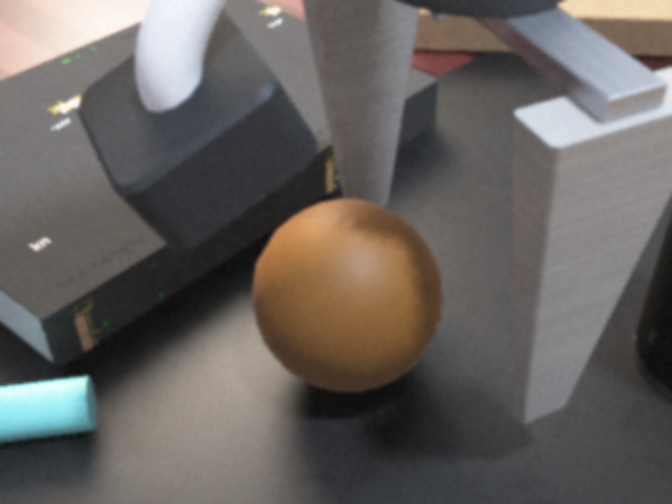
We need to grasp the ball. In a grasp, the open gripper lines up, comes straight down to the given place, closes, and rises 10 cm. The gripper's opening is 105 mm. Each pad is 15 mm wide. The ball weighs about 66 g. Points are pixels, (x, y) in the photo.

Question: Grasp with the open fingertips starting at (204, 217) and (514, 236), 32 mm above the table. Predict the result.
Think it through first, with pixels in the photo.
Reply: Way in: clear.
The fingers overlap it by 15 mm from their tips.
They only catch its edge, so the first finger pushes it aside.
Answer: A finger catches its edge, and pushes it aside.
